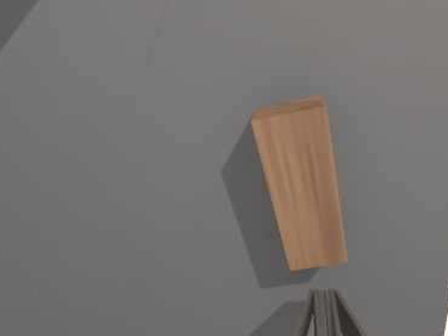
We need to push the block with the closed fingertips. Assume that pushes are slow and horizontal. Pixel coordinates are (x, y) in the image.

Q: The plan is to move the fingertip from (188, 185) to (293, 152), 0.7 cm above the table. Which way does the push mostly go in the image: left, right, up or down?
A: right

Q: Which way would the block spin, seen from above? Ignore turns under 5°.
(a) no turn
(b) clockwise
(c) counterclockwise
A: b
